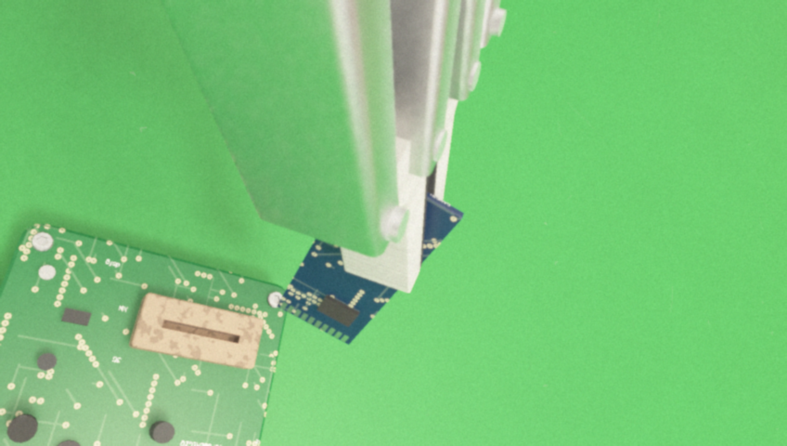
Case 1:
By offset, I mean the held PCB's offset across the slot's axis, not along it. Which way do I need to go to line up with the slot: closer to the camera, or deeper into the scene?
Closer to the camera.
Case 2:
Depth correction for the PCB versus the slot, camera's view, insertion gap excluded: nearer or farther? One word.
nearer
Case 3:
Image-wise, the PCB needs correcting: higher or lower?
Higher
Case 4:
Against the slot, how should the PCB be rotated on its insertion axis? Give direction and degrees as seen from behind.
Anticlockwise 20°
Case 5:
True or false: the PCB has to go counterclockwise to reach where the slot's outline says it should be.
True.
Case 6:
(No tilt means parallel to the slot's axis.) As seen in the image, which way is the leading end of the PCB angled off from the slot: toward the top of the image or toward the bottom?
bottom
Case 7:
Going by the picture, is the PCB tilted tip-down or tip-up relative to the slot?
tip-down
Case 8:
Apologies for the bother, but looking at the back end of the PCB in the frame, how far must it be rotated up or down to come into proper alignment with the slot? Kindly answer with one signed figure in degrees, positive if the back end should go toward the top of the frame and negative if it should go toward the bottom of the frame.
-20°
